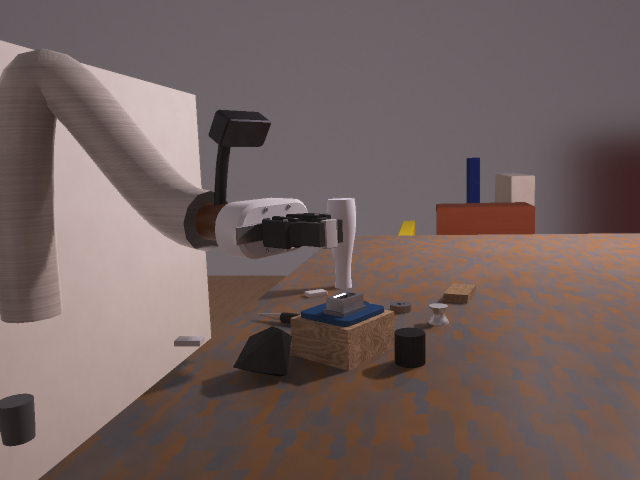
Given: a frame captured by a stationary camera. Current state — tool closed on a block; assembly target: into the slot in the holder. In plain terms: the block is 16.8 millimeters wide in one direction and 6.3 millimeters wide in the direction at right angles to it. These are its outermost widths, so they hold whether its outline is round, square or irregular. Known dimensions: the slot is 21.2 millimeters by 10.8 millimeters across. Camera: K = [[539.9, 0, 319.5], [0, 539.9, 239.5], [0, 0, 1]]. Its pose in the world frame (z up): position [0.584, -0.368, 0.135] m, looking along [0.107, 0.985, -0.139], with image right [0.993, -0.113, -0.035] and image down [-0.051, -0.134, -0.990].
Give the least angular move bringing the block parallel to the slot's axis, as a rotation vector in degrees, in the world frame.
[2, 1, 0]
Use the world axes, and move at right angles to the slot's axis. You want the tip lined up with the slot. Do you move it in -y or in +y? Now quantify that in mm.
Unclear from this view: probably between 36.0 mm -y and 22.0 mm -y. I'd look again from closer, or from another side.
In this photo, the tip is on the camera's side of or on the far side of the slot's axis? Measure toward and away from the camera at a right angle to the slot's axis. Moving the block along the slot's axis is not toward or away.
Far side
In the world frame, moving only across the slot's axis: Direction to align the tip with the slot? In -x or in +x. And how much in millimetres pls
9.5 mm +x
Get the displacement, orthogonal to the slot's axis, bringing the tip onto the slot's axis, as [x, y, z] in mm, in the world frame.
[9.5, -24.2, 0.0]
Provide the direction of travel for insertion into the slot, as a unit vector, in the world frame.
[0.00, 0.00, -1.00]
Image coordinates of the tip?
(329, 248)
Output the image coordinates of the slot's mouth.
(344, 295)
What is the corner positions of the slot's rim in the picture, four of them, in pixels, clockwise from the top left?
(333, 297), (347, 292), (356, 294), (342, 298)
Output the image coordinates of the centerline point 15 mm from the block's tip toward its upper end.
(329, 232)
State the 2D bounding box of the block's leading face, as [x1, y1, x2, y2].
[322, 246, 337, 249]
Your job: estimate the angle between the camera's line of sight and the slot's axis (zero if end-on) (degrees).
76
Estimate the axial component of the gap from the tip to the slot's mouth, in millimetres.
42.1
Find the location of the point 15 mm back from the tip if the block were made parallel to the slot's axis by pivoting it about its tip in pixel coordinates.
(329, 232)
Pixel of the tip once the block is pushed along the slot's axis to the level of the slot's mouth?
(331, 290)
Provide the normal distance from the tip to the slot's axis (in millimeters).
26.0
